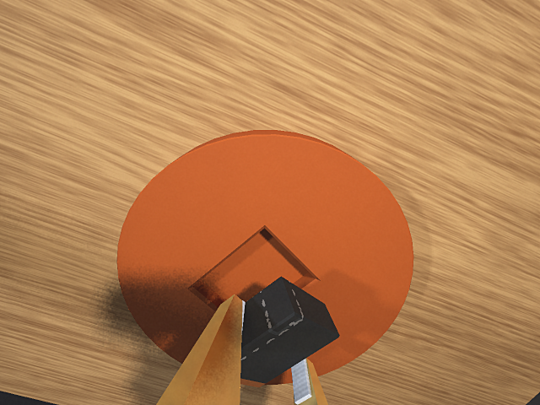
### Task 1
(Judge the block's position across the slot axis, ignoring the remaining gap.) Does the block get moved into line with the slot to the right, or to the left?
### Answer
left
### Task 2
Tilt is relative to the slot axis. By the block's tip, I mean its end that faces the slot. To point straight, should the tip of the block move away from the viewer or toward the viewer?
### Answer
away
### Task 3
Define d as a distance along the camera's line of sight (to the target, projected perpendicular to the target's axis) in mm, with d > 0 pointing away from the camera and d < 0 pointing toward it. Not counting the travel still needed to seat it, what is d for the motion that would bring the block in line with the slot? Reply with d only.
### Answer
-6.3
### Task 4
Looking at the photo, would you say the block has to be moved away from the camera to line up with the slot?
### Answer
No
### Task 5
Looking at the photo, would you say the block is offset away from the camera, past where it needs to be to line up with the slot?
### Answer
Yes
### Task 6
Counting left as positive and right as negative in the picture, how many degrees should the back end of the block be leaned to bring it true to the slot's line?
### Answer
15°
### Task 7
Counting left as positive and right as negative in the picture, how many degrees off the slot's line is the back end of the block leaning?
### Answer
-15°
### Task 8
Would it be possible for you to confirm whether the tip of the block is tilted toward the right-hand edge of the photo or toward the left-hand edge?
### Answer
It is tilted toward the left-hand edge.
